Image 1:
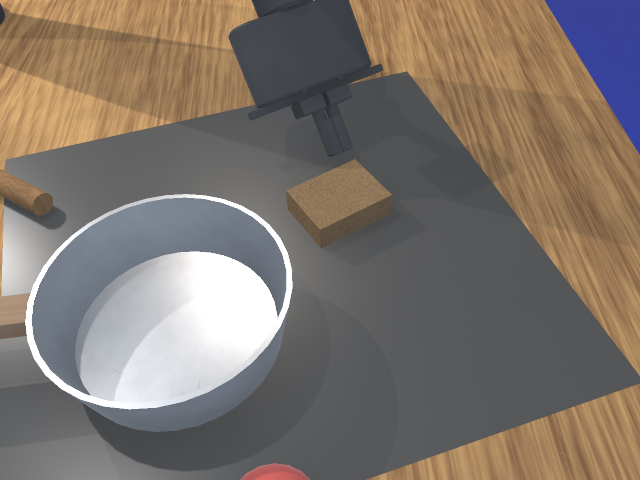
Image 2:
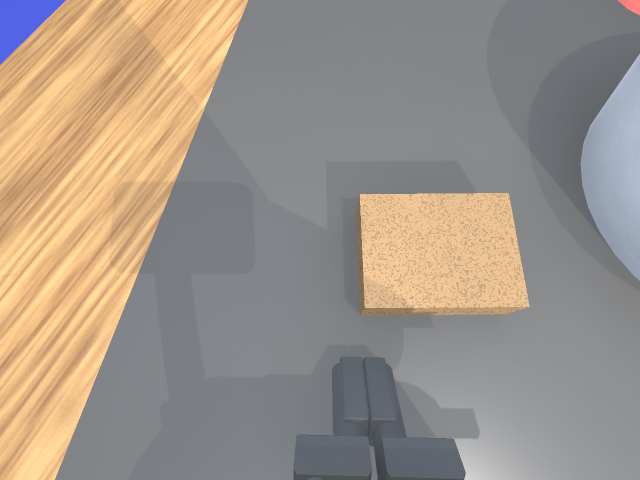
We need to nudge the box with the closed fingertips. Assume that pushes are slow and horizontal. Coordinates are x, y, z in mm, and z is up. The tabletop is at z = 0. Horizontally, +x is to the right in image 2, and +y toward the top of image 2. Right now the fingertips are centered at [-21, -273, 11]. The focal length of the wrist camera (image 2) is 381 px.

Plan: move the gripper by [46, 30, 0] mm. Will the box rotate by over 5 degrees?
Yes
